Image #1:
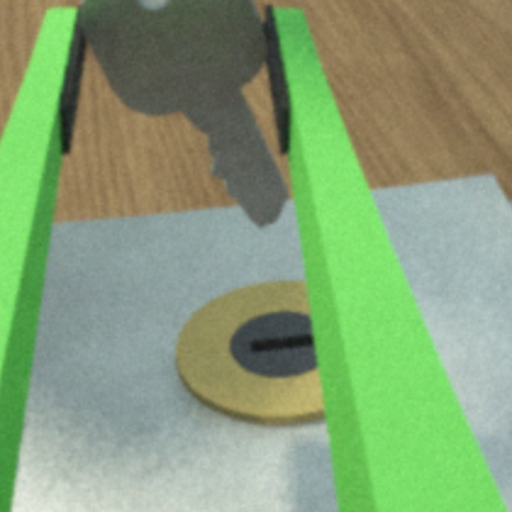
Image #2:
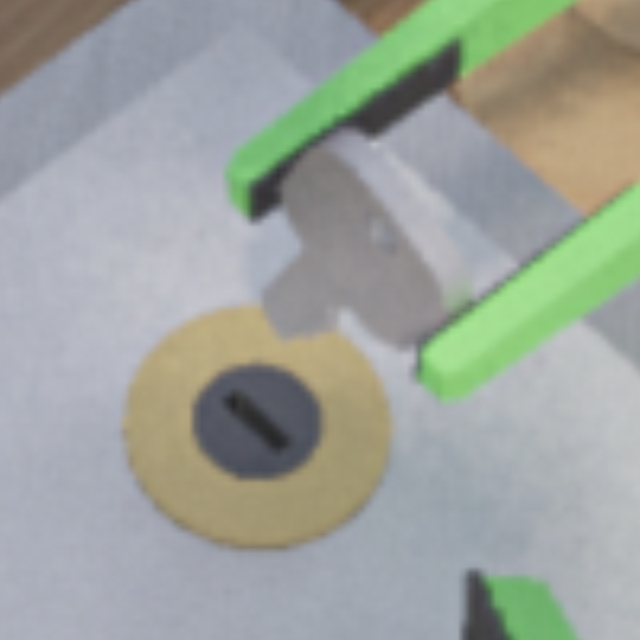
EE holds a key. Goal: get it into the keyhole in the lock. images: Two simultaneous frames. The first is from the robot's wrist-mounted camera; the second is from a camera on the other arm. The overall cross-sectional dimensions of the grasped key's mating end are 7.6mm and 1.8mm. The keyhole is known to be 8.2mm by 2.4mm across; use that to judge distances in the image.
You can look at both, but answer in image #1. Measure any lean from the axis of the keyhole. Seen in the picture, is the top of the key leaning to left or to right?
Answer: left
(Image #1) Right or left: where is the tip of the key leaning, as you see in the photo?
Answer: right
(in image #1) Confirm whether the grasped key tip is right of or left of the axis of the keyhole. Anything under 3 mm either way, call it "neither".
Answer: neither
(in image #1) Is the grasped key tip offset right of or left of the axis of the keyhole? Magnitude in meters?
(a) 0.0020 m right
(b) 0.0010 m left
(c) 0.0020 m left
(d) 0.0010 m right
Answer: b
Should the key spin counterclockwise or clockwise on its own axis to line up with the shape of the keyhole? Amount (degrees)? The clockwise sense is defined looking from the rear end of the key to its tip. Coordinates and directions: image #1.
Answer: counterclockwise, 3°
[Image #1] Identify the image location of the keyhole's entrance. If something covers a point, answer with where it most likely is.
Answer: [281, 343]
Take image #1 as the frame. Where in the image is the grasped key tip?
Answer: [267, 221]
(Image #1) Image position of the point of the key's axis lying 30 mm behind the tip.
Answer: [166, 13]
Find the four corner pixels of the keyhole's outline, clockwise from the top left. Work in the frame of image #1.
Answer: [249, 341], [311, 334], [314, 345], [251, 353]
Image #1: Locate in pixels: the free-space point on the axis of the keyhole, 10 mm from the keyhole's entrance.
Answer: [278, 283]
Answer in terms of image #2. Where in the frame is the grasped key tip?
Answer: [282, 327]
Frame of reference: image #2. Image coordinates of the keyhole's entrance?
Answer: [257, 421]
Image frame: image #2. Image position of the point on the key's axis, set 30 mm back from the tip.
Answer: [380, 235]
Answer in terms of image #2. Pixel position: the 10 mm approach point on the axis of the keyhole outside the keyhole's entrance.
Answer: [262, 375]
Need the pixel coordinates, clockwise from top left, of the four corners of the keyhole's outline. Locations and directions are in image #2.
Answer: [221, 401], [238, 388], [293, 440], [276, 455]
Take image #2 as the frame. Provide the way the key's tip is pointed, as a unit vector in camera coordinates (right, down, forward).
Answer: [-0.18, 0.23, 0.96]
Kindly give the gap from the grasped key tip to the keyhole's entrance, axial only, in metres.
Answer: 0.0202 m
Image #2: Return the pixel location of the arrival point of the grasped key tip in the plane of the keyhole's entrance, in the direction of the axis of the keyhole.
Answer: [270, 423]
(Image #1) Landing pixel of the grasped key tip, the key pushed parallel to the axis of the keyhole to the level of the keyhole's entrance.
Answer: [274, 348]
